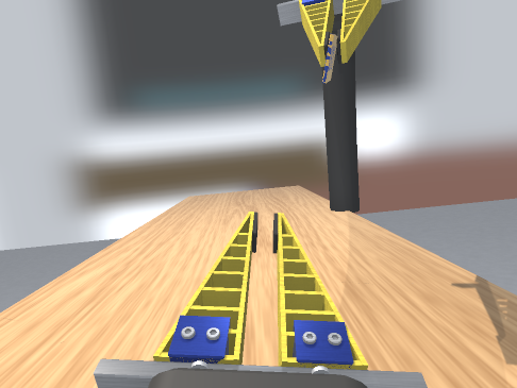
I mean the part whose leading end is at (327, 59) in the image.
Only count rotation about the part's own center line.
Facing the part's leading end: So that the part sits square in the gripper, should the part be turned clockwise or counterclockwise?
Counterclockwise
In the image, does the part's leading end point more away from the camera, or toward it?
Toward
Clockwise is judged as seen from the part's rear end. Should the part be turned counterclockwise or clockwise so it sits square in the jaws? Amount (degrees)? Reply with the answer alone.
15 degrees clockwise
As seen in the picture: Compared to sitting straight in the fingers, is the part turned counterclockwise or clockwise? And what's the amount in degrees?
15 degrees clockwise
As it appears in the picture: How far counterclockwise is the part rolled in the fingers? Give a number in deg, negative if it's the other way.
-15
